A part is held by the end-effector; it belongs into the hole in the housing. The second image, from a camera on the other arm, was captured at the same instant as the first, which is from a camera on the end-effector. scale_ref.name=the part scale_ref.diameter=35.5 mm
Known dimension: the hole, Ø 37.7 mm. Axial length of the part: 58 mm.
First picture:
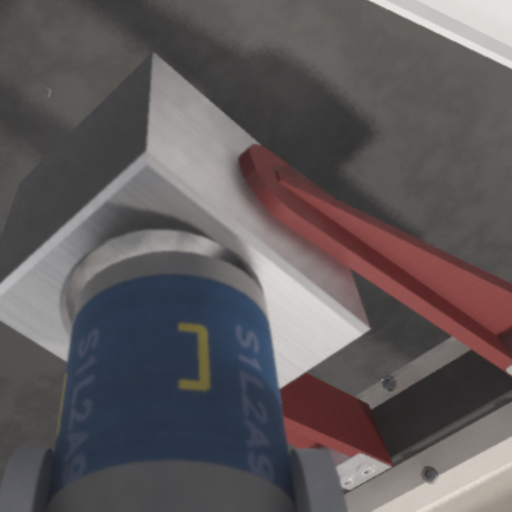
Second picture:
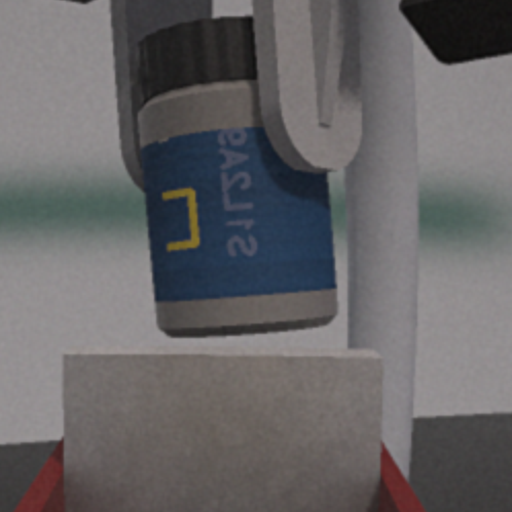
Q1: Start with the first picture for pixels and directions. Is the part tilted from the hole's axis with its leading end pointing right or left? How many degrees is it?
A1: 0°

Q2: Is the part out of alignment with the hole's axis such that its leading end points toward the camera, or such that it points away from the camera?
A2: Toward

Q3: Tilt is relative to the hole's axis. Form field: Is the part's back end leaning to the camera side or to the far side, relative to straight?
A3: The back end leans 7° to the far side.

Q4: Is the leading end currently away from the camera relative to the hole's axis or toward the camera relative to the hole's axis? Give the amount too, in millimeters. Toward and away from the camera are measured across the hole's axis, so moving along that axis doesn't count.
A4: 4 mm toward

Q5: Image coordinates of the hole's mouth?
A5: (162, 311)

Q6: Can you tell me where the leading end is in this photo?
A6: (171, 308)

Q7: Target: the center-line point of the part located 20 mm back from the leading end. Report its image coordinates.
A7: (171, 410)

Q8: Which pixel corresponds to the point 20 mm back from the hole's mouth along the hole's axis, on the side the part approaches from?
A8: (160, 399)

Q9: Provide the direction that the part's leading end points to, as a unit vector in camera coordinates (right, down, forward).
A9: [0.00, -0.59, 0.81]

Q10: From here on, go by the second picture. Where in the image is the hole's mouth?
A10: (225, 347)

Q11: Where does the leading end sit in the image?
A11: (248, 329)

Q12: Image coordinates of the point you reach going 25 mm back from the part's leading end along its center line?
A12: (237, 202)

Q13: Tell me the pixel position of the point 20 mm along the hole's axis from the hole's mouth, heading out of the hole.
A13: (226, 245)

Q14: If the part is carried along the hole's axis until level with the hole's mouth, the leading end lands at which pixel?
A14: (248, 348)

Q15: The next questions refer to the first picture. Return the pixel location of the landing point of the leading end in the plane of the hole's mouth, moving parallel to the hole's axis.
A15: (171, 293)
